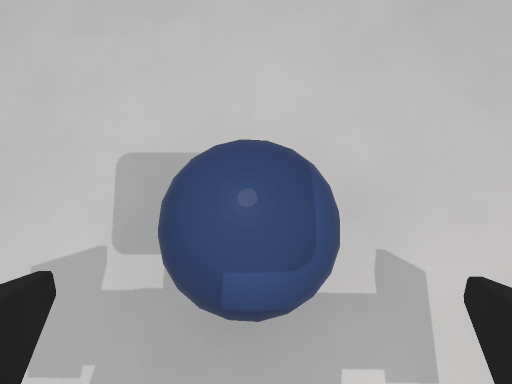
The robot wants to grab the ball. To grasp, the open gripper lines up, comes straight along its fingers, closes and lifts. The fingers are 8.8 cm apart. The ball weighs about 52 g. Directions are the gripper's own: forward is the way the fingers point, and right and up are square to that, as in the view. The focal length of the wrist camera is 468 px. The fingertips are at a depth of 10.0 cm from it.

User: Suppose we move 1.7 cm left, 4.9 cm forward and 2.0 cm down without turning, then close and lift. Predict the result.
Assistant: It's held firmly, and lifts cleanly.

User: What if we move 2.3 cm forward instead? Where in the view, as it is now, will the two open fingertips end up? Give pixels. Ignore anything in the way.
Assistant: (90, 230) and (429, 234)
